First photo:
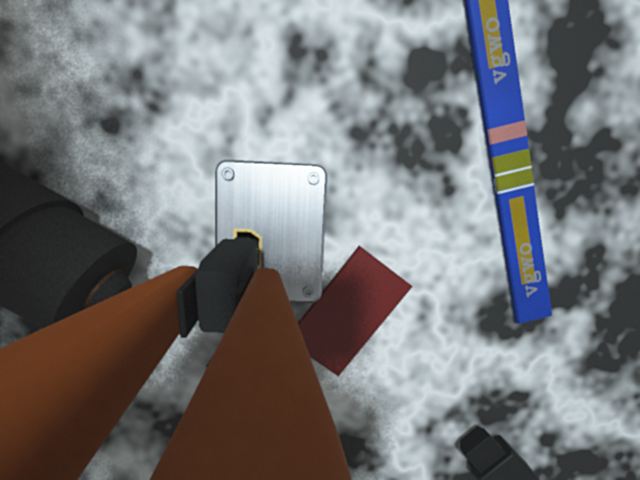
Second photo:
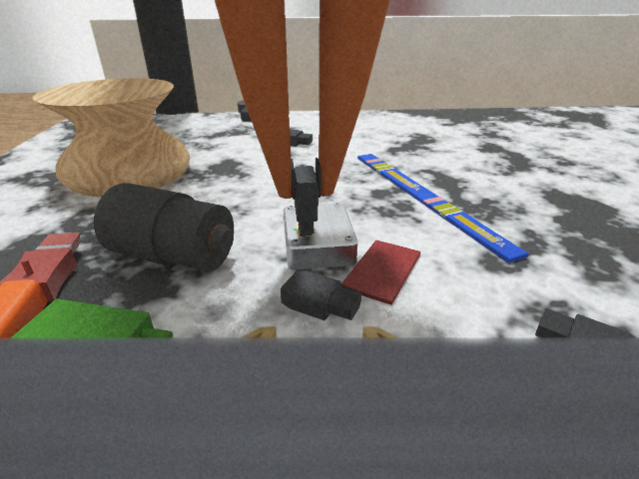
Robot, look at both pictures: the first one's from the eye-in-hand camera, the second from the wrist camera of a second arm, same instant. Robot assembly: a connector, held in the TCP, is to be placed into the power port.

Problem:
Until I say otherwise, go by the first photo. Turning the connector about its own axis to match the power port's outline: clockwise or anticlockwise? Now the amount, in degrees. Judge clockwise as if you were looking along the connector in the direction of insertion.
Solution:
1° clockwise

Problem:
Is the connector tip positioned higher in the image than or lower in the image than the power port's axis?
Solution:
lower

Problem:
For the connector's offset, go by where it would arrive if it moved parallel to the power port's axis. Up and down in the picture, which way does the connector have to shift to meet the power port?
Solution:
Up

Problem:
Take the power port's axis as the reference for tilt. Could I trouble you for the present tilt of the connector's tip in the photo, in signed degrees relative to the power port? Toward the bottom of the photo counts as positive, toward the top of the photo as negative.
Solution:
-8°

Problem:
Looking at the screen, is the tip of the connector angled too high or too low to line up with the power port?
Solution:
Too high
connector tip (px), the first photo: (247, 255)
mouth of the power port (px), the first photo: (247, 251)
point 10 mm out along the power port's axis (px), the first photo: (242, 256)
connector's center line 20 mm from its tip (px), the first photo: (234, 275)
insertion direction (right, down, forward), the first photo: [-0.03, -0.15, 0.99]
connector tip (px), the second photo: (306, 228)
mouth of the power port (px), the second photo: (305, 229)
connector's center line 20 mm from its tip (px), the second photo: (305, 202)
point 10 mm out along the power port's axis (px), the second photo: (305, 215)
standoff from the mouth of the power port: 1.2 mm
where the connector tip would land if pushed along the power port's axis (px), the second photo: (306, 230)
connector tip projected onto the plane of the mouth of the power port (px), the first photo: (247, 255)

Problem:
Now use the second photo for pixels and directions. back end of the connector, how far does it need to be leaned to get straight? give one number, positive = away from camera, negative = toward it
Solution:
+8°

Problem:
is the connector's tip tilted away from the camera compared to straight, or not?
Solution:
yes

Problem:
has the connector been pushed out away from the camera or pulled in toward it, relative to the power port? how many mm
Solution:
pulled in toward the camera, 1.6 mm

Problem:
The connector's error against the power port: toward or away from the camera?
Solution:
Toward
